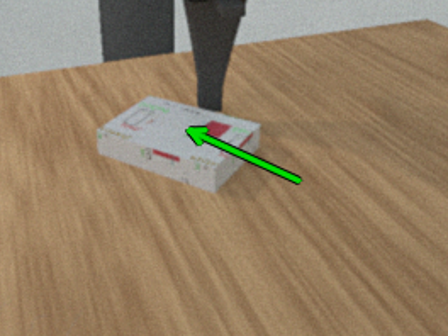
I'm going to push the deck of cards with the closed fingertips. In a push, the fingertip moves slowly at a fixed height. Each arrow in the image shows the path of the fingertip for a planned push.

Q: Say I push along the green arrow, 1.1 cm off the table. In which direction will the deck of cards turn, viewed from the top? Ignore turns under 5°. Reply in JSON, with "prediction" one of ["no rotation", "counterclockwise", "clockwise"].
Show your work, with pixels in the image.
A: The push goes from (298, 180) to (190, 130).
In the image, it goes mostly left.
The center of mass is at (178, 138).
The push's line passes above the center of mass.
Pushing left, above the center of mass, turns it counterclockwise.
Answer: {"prediction": "counterclockwise"}
